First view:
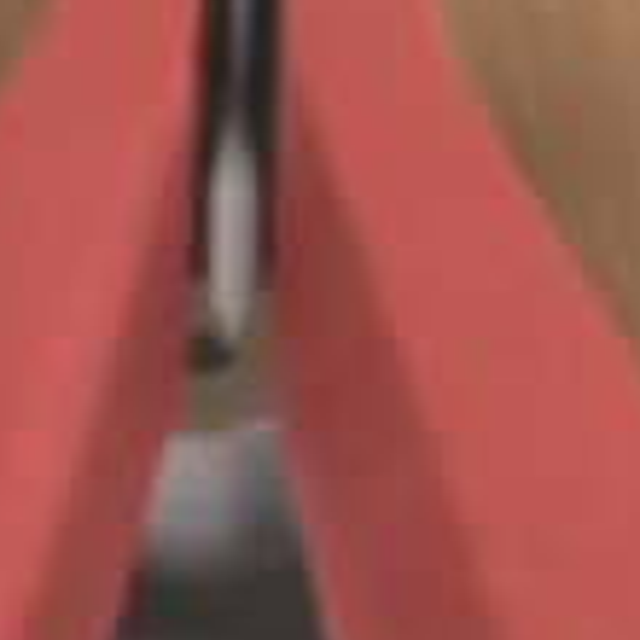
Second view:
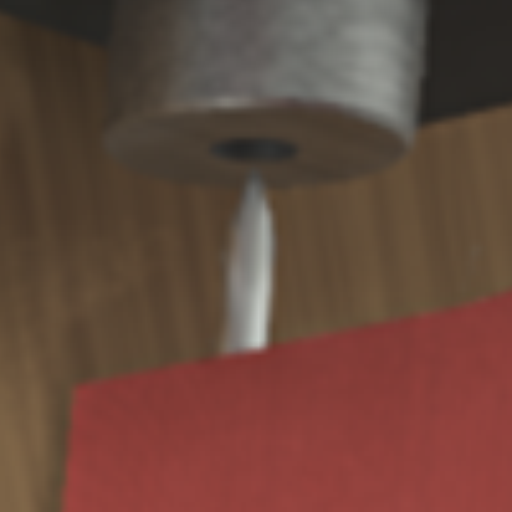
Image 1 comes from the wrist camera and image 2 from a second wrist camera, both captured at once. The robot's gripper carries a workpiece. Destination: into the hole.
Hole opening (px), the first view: (199, 351)
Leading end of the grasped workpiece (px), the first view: (227, 347)
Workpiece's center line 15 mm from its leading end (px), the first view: (234, 143)
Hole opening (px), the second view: (254, 150)
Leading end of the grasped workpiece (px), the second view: (255, 169)
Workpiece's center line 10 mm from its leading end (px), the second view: (239, 344)
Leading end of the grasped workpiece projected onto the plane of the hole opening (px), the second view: (258, 135)
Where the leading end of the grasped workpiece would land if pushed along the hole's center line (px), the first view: (226, 373)
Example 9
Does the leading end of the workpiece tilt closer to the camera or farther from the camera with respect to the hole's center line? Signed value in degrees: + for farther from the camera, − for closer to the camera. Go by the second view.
0
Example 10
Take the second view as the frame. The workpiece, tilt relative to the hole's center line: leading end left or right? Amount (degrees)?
0°
